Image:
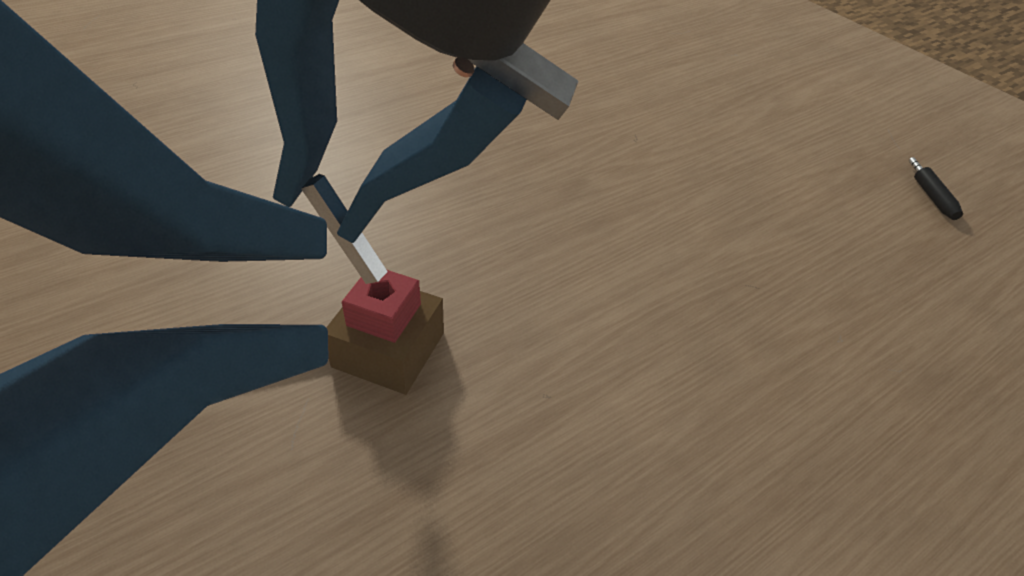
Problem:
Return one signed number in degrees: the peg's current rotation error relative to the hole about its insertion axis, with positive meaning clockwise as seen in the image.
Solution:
-7

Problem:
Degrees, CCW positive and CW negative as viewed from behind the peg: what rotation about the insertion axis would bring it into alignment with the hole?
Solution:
-7°

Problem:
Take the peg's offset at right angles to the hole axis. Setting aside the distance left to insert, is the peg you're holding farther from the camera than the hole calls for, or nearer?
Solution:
Nearer

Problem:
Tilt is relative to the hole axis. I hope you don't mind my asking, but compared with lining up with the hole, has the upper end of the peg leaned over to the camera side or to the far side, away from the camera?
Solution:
Far side

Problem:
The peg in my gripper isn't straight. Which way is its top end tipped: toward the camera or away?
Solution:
Away from the camera.

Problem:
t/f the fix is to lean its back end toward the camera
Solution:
true

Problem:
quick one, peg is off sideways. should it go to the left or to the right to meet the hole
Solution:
to the right

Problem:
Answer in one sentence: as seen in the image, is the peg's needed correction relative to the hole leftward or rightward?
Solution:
Its needed correction is rightward.

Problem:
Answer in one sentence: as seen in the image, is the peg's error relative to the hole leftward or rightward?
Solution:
Its error is leftward.

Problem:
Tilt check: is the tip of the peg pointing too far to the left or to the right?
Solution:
right
